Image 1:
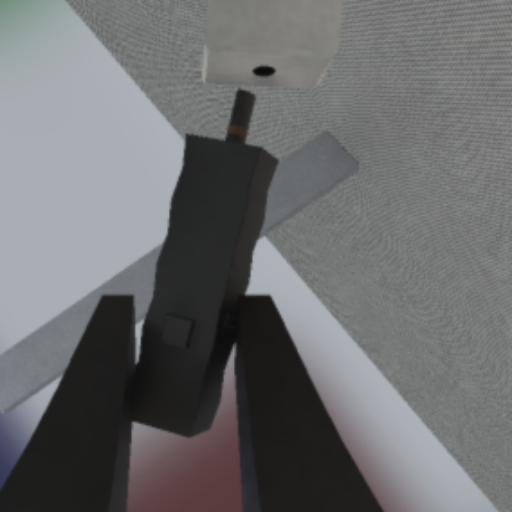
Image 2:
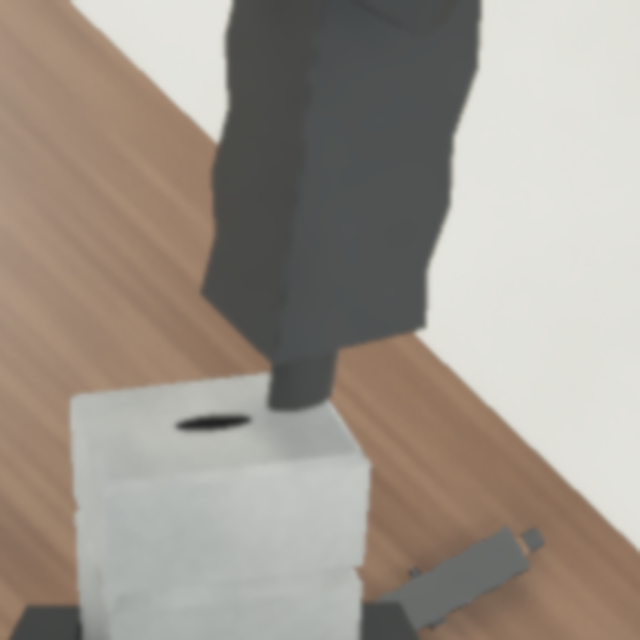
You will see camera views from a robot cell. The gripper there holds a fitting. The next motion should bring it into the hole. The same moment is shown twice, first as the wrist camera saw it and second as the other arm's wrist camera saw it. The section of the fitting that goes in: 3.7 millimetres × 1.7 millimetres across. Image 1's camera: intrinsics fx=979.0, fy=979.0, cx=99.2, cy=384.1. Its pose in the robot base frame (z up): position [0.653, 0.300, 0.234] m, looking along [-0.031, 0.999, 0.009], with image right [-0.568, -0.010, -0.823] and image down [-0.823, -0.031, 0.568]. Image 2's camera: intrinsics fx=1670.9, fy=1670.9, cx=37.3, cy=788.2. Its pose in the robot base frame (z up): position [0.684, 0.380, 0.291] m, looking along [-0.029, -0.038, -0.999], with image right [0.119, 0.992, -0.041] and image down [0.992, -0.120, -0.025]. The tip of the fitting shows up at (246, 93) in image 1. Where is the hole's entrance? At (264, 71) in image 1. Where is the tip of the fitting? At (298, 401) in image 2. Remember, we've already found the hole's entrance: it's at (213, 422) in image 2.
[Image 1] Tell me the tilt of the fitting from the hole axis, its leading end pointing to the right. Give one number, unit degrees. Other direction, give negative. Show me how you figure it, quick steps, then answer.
Leading end at (246, 93)
30 mm back along its center line: (173, 405)
If it were straight, that would be at (217, 414)
The difference has a component of 45.0 px to the left
At about 10.44 px/mm, that's 45.0 / 10.44 = 4.3 mm
Its rear end leans asin(4.3 / 30) = 8° that way, so its leading end points to the right
=> 8
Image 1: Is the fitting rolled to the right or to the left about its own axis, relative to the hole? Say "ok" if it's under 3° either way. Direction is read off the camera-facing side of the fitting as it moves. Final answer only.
Left
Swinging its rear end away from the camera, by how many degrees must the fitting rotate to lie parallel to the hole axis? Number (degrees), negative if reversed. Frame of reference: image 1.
-3
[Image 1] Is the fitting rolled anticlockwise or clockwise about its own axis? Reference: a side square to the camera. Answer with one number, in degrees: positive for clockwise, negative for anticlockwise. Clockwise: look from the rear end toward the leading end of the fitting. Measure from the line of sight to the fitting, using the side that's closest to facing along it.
-15
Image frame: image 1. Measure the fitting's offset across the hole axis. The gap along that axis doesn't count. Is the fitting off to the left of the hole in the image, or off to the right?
It's off to the left.
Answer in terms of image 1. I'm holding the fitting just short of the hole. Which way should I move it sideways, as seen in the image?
Right.
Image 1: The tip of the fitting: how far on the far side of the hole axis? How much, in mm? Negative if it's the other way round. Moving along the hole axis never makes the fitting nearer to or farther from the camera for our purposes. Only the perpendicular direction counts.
4.0
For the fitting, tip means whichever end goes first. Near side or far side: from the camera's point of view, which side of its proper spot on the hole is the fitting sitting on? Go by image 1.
Far side
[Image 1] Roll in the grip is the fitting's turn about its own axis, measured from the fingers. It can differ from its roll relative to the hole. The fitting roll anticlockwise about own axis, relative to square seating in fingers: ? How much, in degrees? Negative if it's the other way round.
16
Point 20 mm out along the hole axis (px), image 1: (242, 298)
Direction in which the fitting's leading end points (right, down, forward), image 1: [0.21, -0.96, -0.15]
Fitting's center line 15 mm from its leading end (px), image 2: (342, 98)
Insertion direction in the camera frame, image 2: [0.06, 0.79, 0.61]
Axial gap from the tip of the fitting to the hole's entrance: 1.2 mm
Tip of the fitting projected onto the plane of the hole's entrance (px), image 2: (298, 423)
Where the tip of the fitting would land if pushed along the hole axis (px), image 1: (247, 80)
